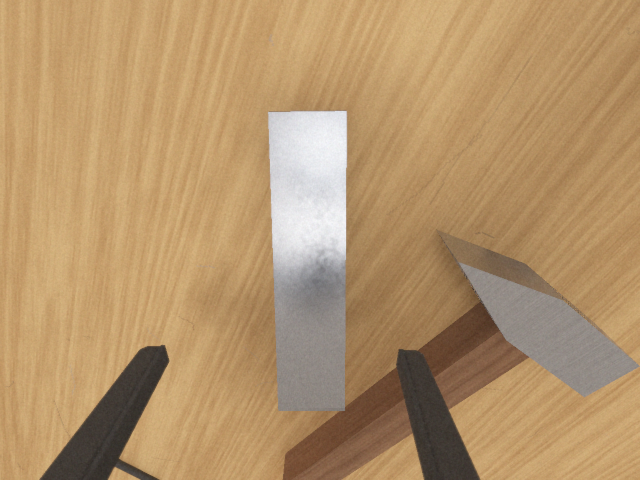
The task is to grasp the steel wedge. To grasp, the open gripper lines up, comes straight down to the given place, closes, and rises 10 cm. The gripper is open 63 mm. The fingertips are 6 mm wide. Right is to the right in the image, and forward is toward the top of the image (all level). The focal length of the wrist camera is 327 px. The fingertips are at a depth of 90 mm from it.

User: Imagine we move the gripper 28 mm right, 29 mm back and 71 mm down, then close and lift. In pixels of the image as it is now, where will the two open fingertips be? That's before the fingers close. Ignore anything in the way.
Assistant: (294, 286) and (418, 288)

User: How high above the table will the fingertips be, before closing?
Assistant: -2 mm

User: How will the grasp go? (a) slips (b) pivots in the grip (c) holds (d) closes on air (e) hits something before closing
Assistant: e

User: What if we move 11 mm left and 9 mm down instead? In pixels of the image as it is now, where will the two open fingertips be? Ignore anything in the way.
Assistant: (144, 329) and (355, 333)

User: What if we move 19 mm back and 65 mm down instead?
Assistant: (233, 275) and (365, 277)

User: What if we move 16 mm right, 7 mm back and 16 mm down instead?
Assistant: (242, 330) and (434, 333)

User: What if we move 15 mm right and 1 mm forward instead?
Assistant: (222, 350) and (453, 354)

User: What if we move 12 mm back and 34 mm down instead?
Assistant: (211, 306) and (376, 308)

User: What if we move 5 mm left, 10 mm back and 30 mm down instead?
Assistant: (193, 309) and (364, 312)

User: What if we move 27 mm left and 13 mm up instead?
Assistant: (35, 392) and (296, 396)
